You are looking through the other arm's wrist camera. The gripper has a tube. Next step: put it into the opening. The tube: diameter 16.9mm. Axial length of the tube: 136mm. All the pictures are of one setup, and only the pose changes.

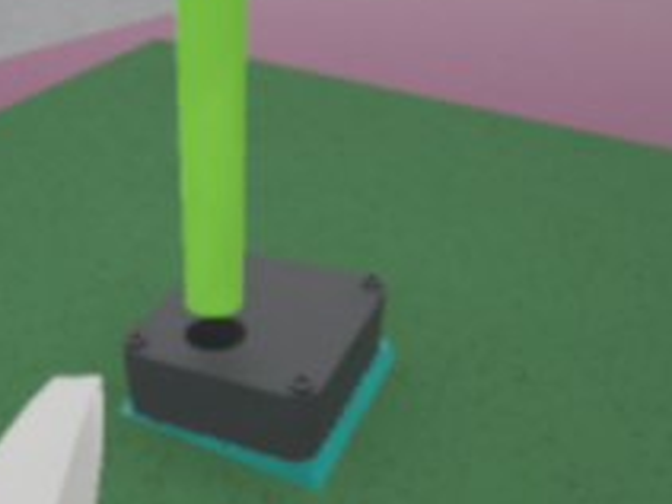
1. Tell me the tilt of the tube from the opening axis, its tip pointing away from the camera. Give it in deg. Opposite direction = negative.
-1
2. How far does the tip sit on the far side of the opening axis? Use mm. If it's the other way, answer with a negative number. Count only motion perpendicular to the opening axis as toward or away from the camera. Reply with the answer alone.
0.1
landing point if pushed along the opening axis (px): (215, 332)

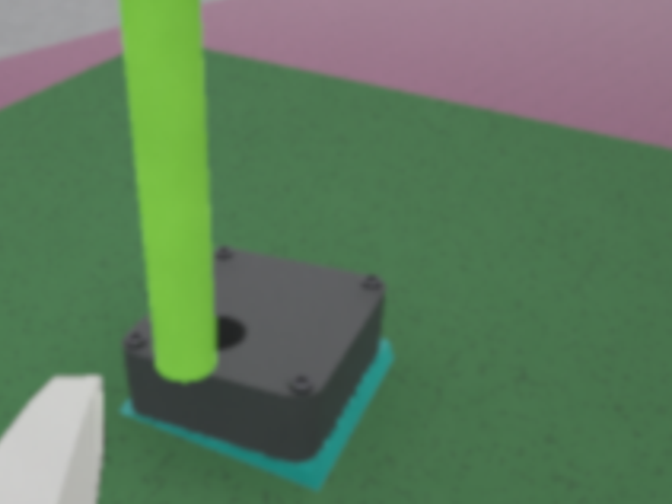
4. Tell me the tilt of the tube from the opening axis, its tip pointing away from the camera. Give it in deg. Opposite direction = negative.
0
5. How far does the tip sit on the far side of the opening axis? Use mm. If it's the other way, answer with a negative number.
-23.2
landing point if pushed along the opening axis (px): (187, 380)

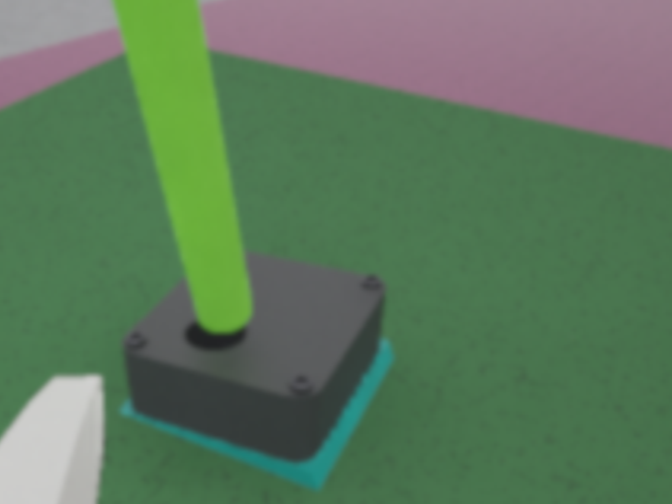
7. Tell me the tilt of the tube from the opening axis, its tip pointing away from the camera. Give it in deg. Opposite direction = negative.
18
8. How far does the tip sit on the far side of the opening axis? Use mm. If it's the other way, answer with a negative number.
1.3
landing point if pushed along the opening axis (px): (225, 329)

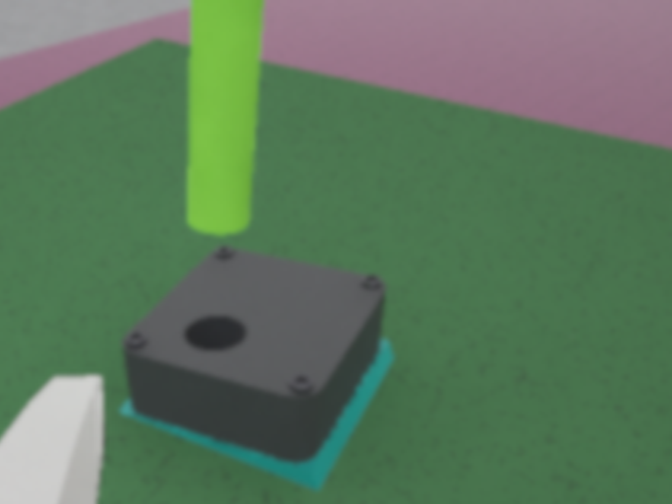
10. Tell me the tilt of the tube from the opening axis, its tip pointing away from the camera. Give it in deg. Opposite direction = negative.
-1
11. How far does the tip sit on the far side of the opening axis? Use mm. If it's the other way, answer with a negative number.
-2.9
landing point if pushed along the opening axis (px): (223, 337)

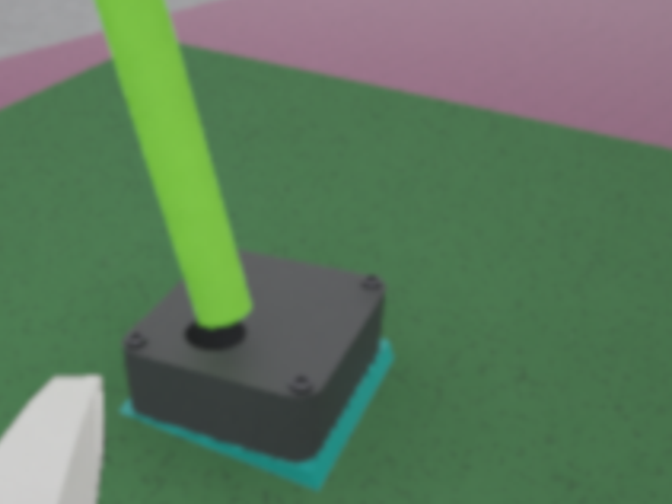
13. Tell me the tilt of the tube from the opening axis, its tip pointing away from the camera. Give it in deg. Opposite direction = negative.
-7
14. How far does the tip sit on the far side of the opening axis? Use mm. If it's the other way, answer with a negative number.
1.5
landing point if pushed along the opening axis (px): (225, 329)

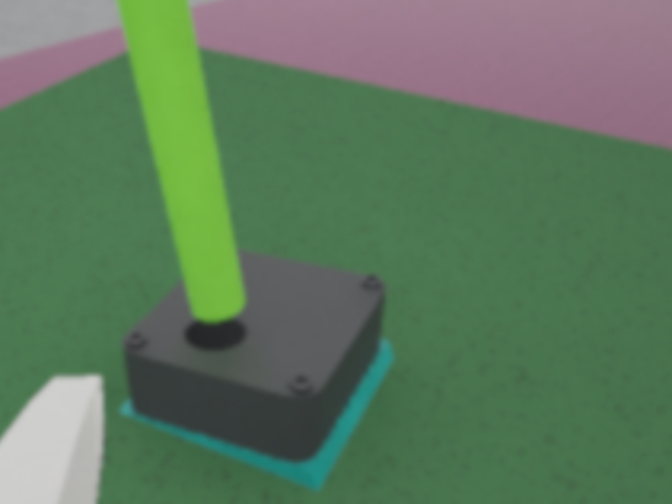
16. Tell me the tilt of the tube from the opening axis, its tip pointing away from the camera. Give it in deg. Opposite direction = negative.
2
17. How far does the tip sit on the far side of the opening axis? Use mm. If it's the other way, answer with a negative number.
7.9
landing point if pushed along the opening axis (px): (219, 318)

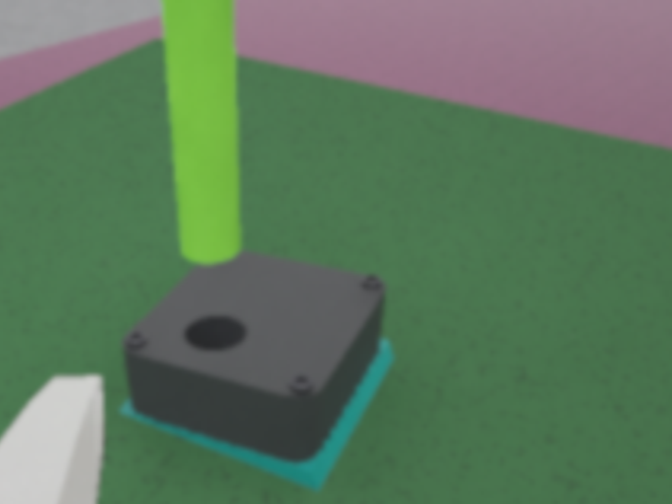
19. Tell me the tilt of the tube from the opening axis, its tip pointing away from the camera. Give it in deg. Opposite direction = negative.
0
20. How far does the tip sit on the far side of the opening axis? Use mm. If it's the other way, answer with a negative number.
0.0
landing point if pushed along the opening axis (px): (215, 332)

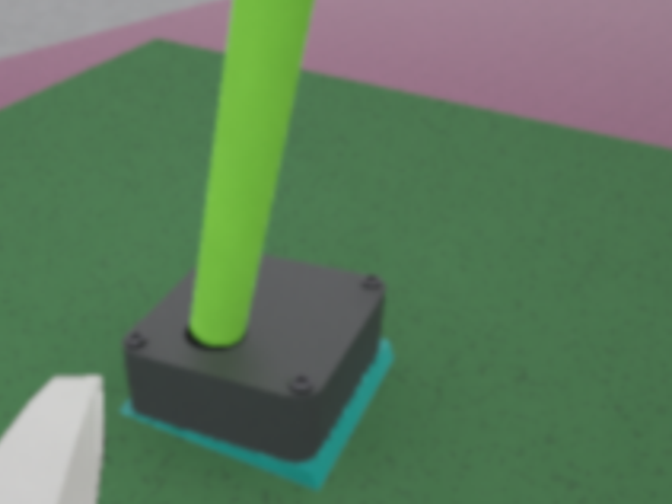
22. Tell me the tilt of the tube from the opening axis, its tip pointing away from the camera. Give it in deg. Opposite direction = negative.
13
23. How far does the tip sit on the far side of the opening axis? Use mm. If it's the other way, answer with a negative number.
0.7
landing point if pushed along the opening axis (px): (218, 331)
